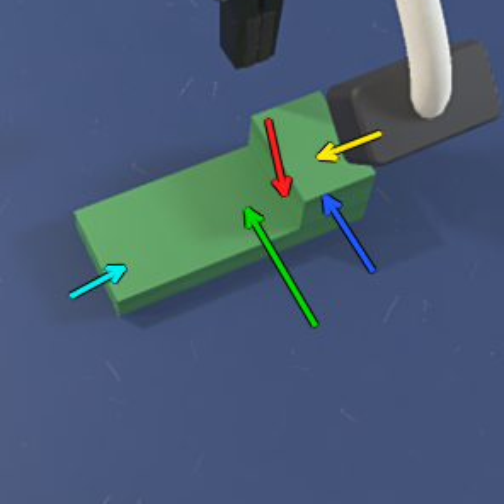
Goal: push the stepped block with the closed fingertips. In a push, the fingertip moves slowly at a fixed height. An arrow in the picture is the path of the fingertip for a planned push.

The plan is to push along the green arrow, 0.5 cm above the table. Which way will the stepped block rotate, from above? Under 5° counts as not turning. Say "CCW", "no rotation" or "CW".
no rotation

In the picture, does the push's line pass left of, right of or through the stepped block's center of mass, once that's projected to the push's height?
Through it

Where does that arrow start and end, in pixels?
From (314, 324) to (247, 210)
